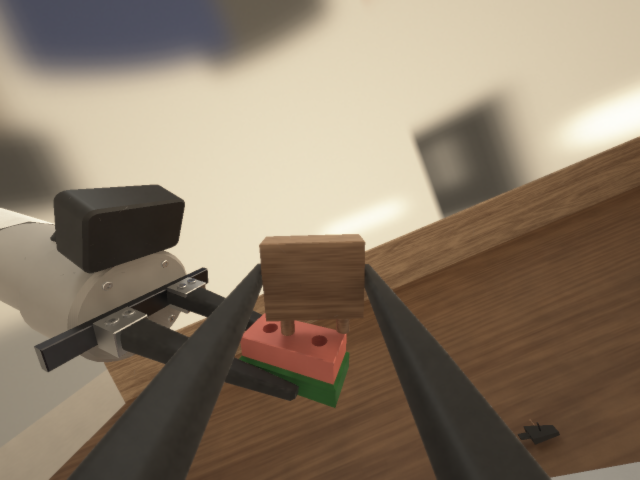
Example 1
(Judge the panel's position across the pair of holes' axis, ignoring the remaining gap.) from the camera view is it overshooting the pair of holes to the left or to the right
to the right

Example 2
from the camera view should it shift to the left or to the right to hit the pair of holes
to the left

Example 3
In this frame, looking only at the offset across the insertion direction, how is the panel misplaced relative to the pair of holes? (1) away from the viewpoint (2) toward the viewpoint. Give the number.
2

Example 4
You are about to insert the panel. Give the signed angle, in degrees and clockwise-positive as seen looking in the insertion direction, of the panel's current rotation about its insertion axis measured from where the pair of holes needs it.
-22°

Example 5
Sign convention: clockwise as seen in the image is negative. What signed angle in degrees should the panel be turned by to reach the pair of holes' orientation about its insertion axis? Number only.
-22

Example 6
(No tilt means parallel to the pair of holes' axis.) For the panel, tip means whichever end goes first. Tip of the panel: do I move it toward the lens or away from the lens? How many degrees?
Away from the lens, 2°

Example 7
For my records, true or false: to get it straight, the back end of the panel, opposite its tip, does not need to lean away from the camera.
True

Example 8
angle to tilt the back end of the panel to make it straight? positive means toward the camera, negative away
+2°
